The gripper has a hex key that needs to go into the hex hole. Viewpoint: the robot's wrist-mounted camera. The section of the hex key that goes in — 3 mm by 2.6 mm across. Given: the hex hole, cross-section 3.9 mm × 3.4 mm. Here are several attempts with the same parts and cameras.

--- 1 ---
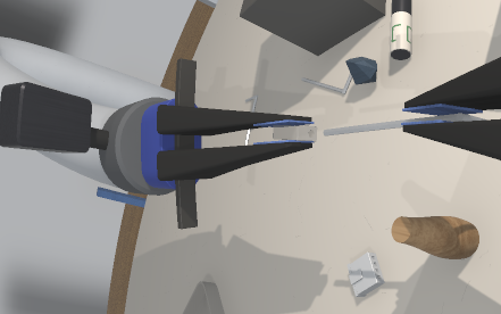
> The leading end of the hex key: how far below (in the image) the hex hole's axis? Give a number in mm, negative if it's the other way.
-1
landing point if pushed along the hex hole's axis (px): (313, 132)

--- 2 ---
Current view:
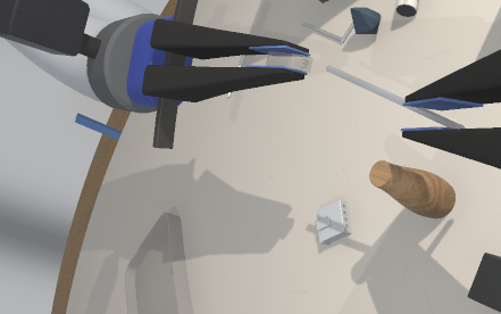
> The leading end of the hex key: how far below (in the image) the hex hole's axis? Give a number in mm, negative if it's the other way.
0
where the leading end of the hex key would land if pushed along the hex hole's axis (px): (310, 65)

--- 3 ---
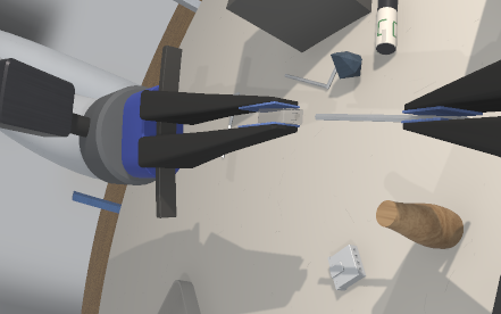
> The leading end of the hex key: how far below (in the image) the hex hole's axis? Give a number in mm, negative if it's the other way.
0
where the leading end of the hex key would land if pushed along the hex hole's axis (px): (297, 116)
